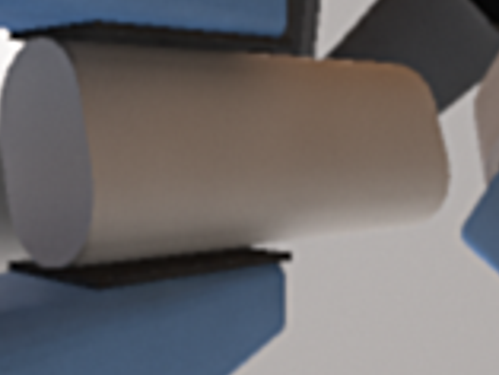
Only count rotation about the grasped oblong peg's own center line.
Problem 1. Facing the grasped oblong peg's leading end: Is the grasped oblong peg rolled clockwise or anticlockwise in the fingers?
Clockwise

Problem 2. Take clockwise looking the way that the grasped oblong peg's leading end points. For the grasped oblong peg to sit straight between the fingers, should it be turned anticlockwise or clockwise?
Clockwise

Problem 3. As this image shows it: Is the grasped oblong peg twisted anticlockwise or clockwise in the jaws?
Anticlockwise
